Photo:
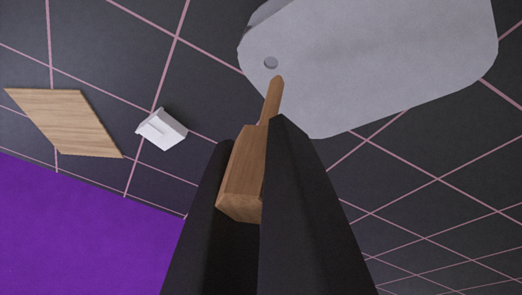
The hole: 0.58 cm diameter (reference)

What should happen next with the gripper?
Swing the held part's tail end 3.9° toward the camera, pivoting on its tip. Shift the held part 0.0040 m left and 0.0009 m toward the camera. Then push it straight in.
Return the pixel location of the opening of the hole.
[270, 63]
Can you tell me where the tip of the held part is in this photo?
[278, 78]
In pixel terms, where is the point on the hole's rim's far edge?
[269, 69]
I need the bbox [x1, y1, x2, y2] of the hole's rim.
[263, 56, 278, 69]
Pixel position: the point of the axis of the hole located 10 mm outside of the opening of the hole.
[267, 77]
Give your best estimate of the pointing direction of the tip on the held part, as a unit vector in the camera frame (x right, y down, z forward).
[0.19, -0.77, 0.61]
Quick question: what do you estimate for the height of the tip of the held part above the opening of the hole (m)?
0.0077 m
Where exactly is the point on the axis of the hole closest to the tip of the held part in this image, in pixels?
[268, 74]
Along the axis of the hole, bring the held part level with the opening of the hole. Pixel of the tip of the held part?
[280, 67]
